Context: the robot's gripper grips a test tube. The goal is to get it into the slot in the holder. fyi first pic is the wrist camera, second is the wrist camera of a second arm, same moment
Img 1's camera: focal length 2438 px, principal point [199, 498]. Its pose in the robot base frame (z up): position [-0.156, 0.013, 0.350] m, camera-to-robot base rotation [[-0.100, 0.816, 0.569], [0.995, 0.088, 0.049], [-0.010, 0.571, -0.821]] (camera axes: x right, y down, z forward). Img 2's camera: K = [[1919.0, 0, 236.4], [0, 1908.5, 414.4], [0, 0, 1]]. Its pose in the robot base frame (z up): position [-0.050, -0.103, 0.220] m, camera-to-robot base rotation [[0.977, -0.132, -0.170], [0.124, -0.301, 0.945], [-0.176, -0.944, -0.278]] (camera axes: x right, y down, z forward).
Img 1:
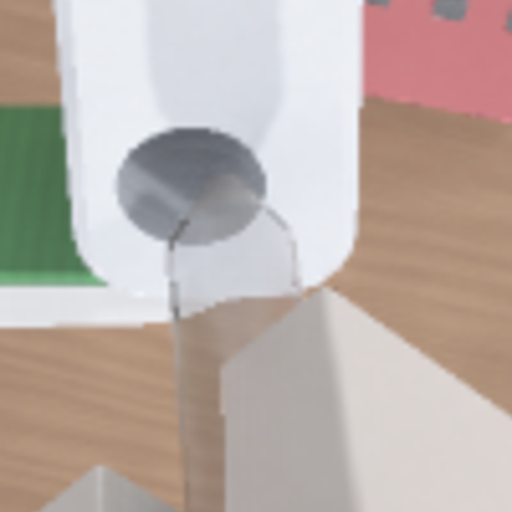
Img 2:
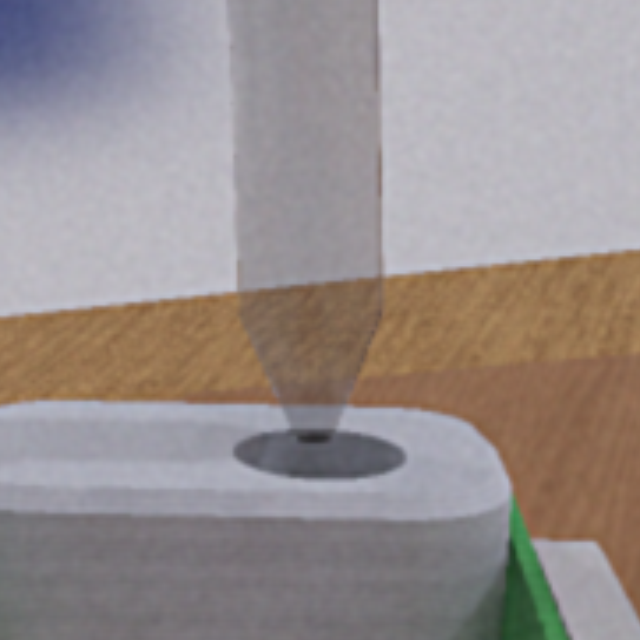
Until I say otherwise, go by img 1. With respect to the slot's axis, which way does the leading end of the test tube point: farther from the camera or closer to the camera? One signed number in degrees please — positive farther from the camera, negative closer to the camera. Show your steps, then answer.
If it were straight, the test tube would be seen about 39° from end-on
It's seen about 36° from end-on
Its rear end leans 39 - 36 = 3° closer to the camera, so its leading end points farther from the camera
So: 3
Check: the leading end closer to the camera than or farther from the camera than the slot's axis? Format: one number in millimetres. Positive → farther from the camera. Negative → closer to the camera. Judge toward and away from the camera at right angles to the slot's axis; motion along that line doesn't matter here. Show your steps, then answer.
Img 1: leading end at [224, 186], slot at [190, 187]
Img 2: leading end at [314, 438], slot at [319, 453]
Let g be the gap along the axis, d the offset away from img 1's camera, and s the offset to the right in img 1
s ≈ 2.6 mm
In img 1 it looks -0.1 mm out along the axis: 0.63 g + 0.78 d - 0.01 s = -0.1
In img 2 it looks 1.0 mm out along the axis: 0.96 g + 0.01 d + 0.3 s = 1.0
Solving: g = 0.2 mm, d = -0.3 mm
So: -0.3
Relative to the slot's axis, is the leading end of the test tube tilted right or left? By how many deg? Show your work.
Leading end at [224, 186]
10 mm back along its center line: [232, 264]
If it were straight, that would be at [225, 270]
The difference has a component of 7.5 px right
At about 13.34 px/mm, that's 7.5 / 13.34 = 0.6 mm
Its rear end leans asin(0.6 / 10) = 3° that way, so its leading end points left
So: 3 degrees left
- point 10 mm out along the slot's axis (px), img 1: [190, 271]
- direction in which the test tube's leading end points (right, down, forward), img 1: [-0.06, -0.68, 0.73]
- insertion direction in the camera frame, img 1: [0.00, -0.72, 0.69]
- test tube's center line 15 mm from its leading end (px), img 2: [308, 222]
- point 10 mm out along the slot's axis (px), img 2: [325, 309]
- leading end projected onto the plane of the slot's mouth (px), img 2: [314, 442]
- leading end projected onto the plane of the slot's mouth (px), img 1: [224, 183]
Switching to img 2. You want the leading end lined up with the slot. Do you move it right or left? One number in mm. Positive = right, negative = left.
0.4
